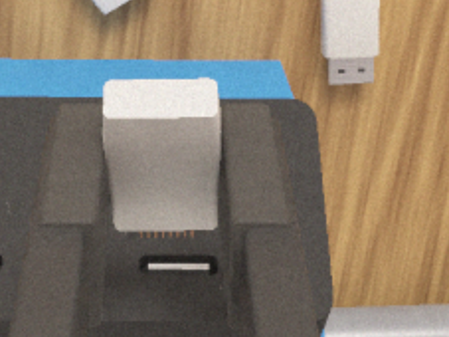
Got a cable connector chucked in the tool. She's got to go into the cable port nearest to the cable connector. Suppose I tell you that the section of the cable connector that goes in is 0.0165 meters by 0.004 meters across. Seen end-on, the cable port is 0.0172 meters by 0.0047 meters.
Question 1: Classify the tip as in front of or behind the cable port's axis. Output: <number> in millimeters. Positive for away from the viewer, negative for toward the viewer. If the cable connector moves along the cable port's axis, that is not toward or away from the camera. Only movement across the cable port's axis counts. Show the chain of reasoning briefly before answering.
Tip at (166, 229), cable port at (178, 264)
Gap along the axis ≈ 22.6 mm
Pushed straight in, it lands at (166, 275)
Its miss has a component of 11.1 px toward the viewer
Scale that way ≈ 4.35 px/mm
Offset = 11.1 / 4.35 = 2.6 mm
Answer: -2.6
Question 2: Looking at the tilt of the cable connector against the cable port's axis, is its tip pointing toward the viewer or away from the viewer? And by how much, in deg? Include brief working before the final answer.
Tip at (166, 229)
30 mm back along its center line: (162, 146)
If it were straight, that would be at (167, 151)
The difference has a component of 5.3 px away from the viewer
At about 5.02 px/mm, that's 5.3 / 5.02 = 1.1 mm
Its back end leans asin(1.1 / 30) = 2° that way, so its tip points toward the viewer
Answer: 2 deg toward
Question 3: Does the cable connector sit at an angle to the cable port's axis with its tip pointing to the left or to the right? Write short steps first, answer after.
Tip at (166, 229)
30 mm back along its center line: (162, 146)
If it were straight, that would be at (167, 151)
The difference has a component of 4.7 px to the left
At about 5.79 px/mm, that's 4.7 / 5.79 = 0.8 mm
Its back end leans asin(0.8 / 30) = 2° that way, so its tip points to the right
Answer: Right
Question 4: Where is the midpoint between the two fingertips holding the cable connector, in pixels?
(164, 153)
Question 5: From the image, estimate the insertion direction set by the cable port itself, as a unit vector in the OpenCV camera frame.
[0.00, 0.59, 0.81]
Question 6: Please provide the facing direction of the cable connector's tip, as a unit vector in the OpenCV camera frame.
[0.03, 0.61, 0.79]
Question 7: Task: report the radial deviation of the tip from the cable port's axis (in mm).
3.6
